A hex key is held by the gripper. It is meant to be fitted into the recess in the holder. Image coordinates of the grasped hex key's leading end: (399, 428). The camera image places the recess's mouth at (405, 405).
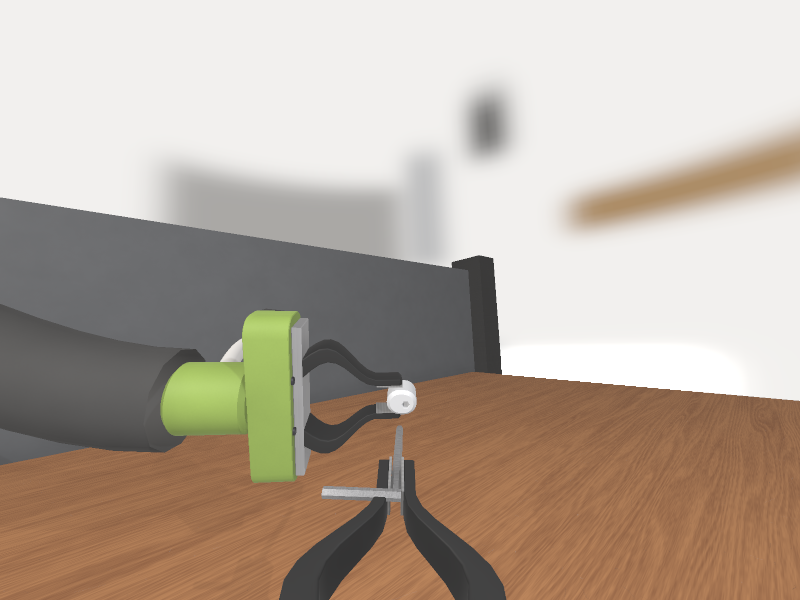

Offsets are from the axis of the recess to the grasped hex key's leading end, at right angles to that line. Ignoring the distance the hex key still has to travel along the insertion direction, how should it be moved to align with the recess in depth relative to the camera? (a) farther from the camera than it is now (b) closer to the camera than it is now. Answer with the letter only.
b
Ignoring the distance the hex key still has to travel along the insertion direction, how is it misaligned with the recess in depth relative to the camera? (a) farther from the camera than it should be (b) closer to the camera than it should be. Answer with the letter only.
a
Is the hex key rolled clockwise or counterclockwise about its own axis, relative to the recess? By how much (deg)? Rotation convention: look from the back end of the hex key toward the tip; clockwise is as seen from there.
Unclear from this view: probably between 31° clockwise and 9° counterclockwise. I'd look again from closer, or from another side.
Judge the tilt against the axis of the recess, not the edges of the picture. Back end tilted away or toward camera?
toward
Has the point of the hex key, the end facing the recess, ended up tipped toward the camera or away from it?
Away from it
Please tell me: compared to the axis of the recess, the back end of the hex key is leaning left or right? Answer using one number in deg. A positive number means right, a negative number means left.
-1
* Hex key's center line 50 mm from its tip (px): (397, 463)
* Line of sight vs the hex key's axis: 17°
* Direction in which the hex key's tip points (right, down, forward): [0.02, 0.10, 1.00]
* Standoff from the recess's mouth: 9.3 mm
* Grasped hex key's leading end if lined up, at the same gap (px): (405, 413)
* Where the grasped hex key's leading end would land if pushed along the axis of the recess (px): (399, 419)
